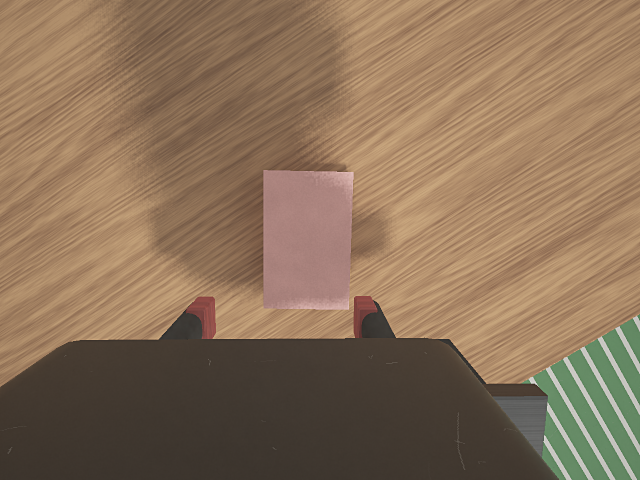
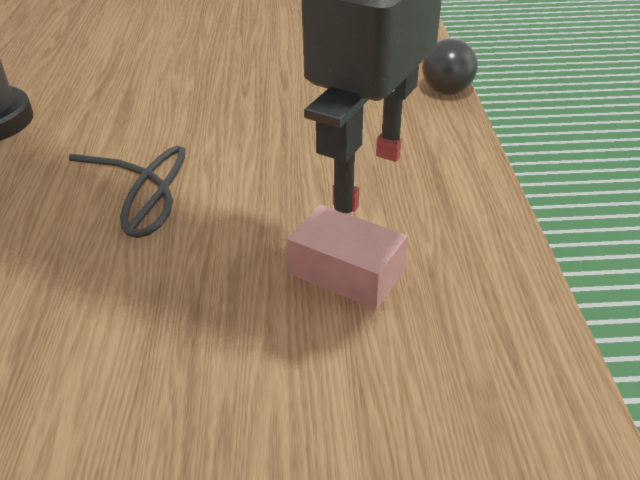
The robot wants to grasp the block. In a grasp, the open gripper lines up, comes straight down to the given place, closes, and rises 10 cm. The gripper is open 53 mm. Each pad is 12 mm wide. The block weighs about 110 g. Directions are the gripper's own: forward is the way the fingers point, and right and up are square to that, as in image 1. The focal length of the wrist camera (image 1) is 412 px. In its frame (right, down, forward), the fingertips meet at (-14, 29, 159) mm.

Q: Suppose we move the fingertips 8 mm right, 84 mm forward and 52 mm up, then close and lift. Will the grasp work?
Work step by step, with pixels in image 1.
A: Open fingertips: (259, 176) and (353, 177)
Their height above the table: 12 mm
Way in: clear.
The fingers overlap it by 23 mm from their tips.
Width at the pads: 45 mm
Once gripped, the pads press on it head-on.
Weight: about 110 g
Center of mass: (307, 236), 35 mm horizontally from the middle of where it's gripped
The pads can hold that.
Answer: Yes

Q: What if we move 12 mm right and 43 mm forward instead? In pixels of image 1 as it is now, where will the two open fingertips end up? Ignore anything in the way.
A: (261, 285) and (370, 284)

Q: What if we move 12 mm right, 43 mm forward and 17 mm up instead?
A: (260, 250) and (370, 250)

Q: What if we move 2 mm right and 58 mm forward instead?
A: (245, 277) and (346, 277)

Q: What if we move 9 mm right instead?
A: (238, 315) and (376, 314)

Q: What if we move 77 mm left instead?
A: (11, 316) and (151, 315)

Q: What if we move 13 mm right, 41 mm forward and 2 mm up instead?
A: (261, 282) and (371, 282)
